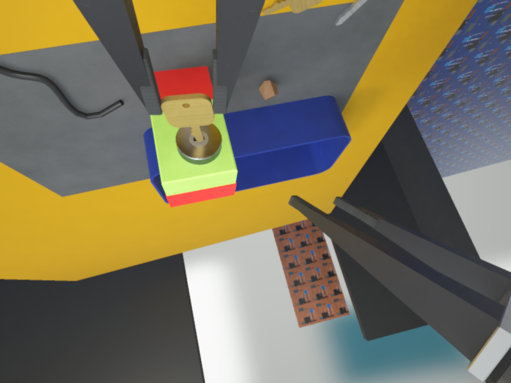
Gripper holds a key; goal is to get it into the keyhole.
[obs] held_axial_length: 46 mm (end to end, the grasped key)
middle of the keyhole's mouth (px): [198, 138]
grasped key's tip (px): [199, 140]
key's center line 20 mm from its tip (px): [193, 124]
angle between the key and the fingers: 7 degrees
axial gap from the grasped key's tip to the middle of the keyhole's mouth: 2.0 mm
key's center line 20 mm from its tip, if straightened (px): [197, 123]
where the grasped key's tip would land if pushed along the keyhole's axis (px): [199, 142]

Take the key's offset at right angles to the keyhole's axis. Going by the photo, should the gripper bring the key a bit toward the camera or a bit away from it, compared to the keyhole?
A bit away from the camera, 2.6 mm.

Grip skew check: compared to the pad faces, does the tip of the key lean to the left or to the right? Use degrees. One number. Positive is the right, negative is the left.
7

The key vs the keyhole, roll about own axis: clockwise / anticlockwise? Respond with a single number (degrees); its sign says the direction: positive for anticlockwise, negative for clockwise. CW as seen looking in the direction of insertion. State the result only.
-8

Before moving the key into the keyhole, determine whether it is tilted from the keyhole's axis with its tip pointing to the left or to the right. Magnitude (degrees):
right, 7 degrees
